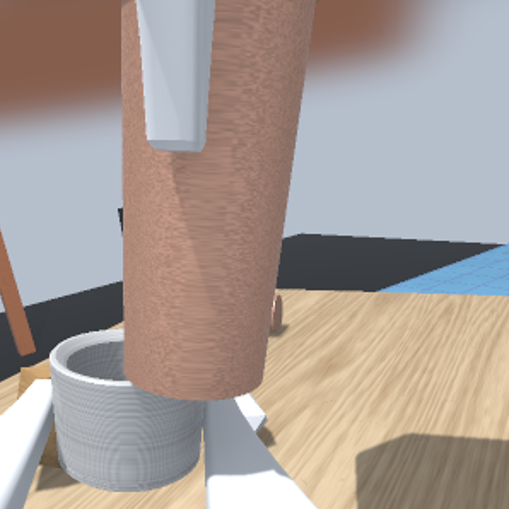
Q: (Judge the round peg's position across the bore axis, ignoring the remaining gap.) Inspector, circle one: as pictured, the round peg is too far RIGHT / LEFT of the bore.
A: Right
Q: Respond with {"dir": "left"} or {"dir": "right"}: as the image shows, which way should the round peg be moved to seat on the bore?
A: {"dir": "left"}
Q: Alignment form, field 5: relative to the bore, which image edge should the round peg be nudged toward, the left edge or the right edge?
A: Left edge
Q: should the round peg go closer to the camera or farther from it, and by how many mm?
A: farther from the camera, 15 mm
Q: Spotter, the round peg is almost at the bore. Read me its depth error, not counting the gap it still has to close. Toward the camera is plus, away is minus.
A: +15 mm
